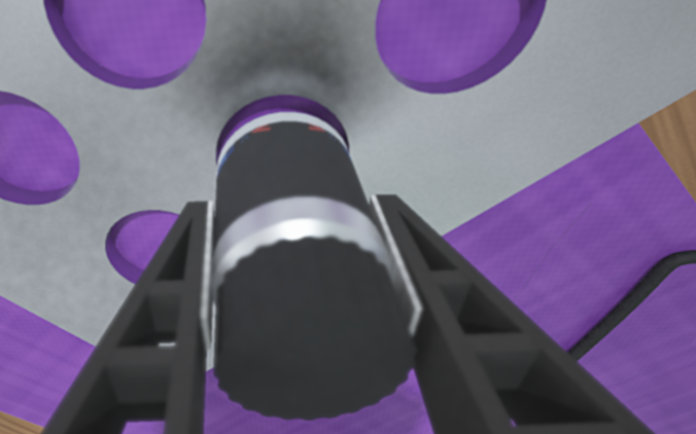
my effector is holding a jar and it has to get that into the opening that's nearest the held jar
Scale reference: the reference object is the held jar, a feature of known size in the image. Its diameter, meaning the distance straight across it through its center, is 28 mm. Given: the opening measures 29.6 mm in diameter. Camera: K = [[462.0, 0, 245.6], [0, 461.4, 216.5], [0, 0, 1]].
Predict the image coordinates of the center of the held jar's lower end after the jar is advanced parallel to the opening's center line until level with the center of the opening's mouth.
(281, 158)
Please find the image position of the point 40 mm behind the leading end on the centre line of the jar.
(305, 315)
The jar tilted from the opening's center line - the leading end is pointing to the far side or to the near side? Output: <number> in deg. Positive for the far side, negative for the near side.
0
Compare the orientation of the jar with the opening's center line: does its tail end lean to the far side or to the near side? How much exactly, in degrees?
0°
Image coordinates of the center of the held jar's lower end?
(282, 168)
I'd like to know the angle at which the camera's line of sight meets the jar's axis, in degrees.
33°
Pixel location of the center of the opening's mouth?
(282, 157)
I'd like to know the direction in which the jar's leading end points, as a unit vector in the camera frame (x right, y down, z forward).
[-0.02, -0.62, 0.78]
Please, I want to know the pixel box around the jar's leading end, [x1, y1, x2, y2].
[227, 117, 338, 211]
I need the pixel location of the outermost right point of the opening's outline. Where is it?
(349, 152)
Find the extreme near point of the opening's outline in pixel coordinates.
(278, 94)
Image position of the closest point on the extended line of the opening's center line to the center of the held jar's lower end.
(282, 167)
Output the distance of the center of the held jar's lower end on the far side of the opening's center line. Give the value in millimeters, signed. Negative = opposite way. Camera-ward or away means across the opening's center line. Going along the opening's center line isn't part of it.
0.1
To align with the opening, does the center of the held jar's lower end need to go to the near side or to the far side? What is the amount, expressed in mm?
Near side, 0.1 mm
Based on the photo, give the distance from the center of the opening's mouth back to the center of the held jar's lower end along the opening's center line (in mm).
4.1 mm
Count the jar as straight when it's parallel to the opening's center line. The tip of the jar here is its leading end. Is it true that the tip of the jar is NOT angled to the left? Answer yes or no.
no
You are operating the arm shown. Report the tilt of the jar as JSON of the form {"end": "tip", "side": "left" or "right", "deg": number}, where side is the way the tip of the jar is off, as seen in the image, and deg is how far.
{"end": "tip", "side": "left", "deg": 3}
